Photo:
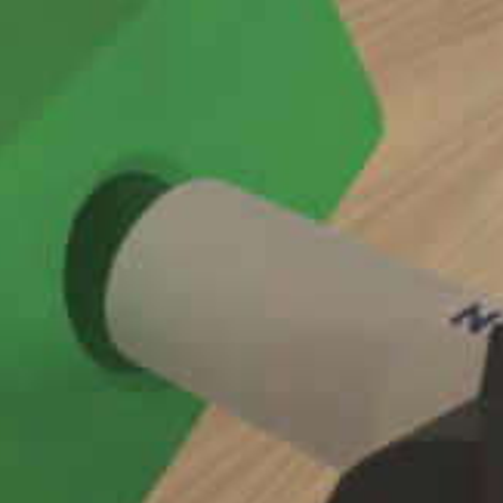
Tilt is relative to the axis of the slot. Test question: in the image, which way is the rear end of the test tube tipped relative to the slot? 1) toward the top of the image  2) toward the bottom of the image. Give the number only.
2

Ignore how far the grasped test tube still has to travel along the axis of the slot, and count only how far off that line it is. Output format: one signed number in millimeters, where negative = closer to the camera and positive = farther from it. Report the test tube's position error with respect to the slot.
-1.6

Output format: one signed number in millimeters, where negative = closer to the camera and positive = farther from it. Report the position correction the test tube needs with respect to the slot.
1.6

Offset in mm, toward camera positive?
1.6 mm

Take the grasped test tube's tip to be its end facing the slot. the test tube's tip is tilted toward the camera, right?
no
